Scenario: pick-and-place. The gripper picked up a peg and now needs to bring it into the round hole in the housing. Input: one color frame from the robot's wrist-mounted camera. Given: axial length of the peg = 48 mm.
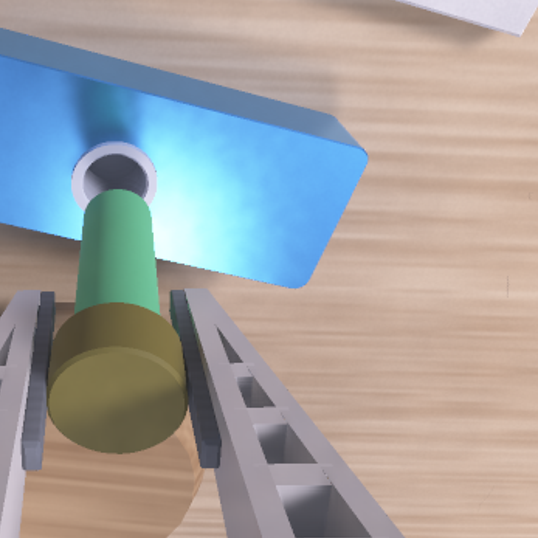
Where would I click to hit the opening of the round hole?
(114, 184)
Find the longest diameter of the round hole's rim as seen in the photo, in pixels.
64 px
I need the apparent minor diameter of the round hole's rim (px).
57 px
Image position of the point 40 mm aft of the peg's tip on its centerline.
(116, 364)
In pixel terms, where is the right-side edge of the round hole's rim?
(146, 182)
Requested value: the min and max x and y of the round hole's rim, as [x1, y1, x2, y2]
[82, 155, 146, 212]
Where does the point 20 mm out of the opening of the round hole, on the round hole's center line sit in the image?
(117, 233)
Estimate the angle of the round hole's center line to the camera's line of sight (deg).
26 degrees
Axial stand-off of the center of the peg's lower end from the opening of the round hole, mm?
14.9 mm
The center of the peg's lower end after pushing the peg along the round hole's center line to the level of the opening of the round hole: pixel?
(114, 184)
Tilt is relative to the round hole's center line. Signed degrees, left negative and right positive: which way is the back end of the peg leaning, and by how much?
-2°
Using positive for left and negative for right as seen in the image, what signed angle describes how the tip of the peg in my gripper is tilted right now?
-2°
